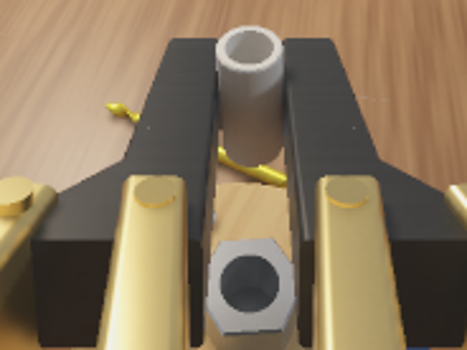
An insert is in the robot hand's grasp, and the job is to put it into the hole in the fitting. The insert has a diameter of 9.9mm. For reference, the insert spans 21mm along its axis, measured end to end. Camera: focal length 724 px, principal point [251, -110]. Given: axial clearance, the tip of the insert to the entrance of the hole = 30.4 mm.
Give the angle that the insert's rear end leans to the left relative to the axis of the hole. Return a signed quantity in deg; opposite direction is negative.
1
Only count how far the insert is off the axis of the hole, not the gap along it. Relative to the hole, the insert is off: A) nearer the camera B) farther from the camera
B
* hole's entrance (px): [249, 282]
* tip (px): [252, 141]
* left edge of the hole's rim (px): [219, 282]
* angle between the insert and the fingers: 73 degrees
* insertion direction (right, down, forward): [0.00, 0.86, 0.51]
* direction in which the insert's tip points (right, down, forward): [0.03, 0.86, 0.51]
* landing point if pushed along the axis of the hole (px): [252, 254]
